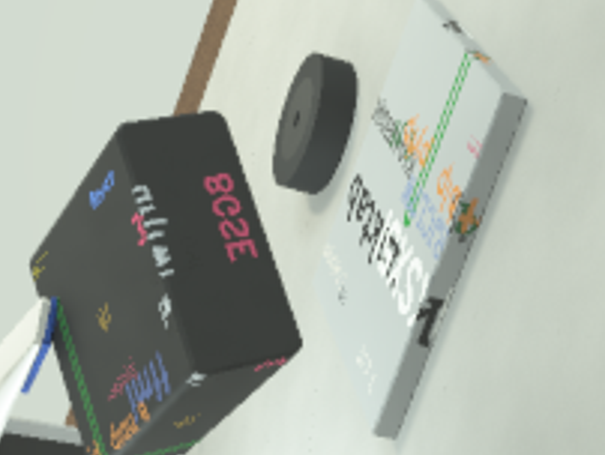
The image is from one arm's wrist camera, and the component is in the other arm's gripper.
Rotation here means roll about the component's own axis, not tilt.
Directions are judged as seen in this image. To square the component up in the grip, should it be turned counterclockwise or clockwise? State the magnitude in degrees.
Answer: 26 deg clockwise

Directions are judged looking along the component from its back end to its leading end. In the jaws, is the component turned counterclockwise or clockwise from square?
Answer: Clockwise

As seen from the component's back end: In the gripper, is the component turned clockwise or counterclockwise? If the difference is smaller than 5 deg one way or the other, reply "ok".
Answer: Clockwise
